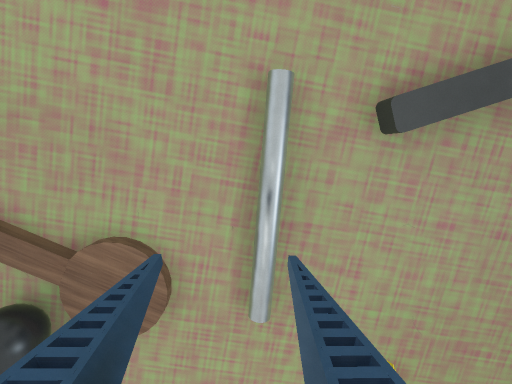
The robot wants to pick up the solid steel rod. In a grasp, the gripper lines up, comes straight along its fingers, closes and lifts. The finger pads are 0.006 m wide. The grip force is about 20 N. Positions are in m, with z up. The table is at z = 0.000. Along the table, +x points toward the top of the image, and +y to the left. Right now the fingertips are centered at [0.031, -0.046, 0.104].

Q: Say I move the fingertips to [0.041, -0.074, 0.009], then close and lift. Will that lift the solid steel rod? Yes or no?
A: Yes

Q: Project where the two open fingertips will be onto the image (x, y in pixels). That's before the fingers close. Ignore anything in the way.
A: [233, 198] and [303, 199]

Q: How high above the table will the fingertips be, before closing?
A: 0.009 m
